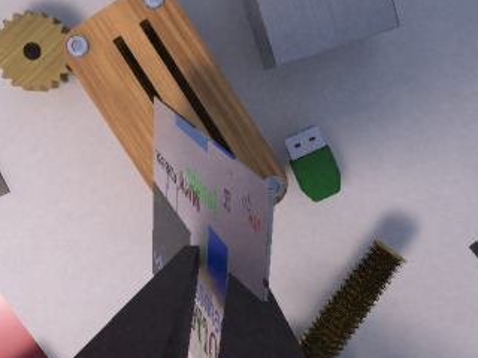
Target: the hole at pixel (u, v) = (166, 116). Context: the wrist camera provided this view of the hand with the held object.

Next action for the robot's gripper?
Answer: Swing the held object's tail end 16 degrees to the left and 13 degrees toward the top of the picture, pivoting on its tip. Twist it 33 degrees anticlockwise, as seen from its tail end. Move the held object 3.0 mm to the right and 21.2 mm toward the top of the picture. Then guide it straight in.

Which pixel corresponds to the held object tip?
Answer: (154, 188)

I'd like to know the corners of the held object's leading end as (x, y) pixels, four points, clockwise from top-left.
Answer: (153, 100), (156, 100), (155, 268), (152, 268)

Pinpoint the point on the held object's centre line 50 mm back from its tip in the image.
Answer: (202, 257)

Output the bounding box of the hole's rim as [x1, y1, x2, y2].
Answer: [111, 35, 220, 194]

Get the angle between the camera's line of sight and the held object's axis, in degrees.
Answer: 21 degrees

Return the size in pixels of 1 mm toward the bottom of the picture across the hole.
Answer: 3.3

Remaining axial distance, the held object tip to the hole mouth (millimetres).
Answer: Unclear when looking along the axis: roughly 0 to 21 mm. A look from the side would help.

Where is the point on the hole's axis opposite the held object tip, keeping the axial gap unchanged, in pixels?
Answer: (164, 114)

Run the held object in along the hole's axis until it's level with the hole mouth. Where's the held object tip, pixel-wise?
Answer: (157, 184)
